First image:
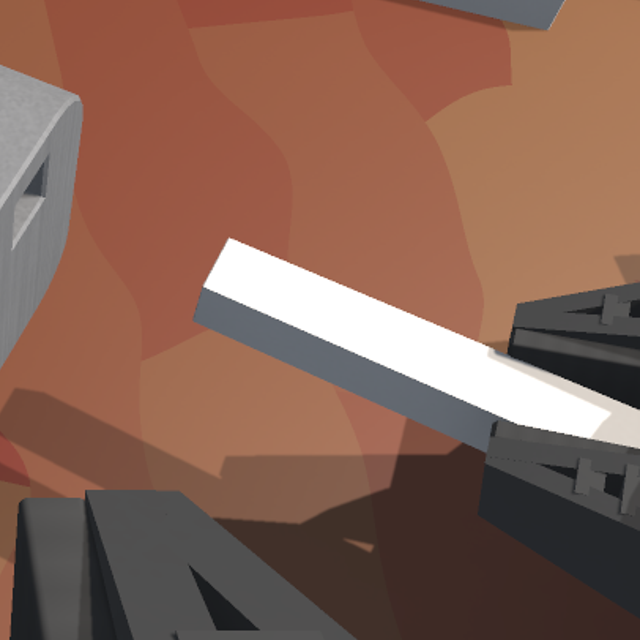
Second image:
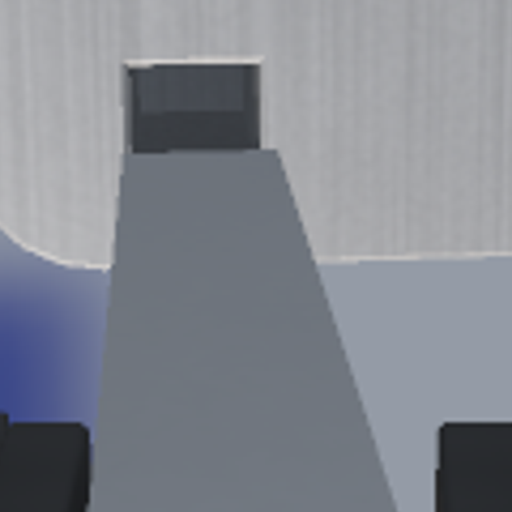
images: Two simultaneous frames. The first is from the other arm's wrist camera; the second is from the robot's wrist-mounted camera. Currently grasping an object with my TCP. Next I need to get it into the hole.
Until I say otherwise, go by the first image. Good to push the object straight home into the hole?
Yes. It's lined up and straight, so slide it straight in.
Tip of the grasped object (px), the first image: (209, 279)
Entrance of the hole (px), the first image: (30, 202)
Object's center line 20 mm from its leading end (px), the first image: (368, 348)
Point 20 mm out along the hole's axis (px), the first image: (174, 263)
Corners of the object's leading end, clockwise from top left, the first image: (228, 237), (217, 273), (191, 320), (202, 286)
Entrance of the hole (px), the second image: (196, 129)
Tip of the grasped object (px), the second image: (202, 225)
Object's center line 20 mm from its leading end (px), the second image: (216, 364)
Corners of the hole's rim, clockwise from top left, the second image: (128, 66), (260, 64), (261, 190), (132, 194)
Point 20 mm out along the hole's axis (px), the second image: (201, 206)
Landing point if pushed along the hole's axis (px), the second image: (195, 125)
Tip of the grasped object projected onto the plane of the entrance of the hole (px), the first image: (30, 203)
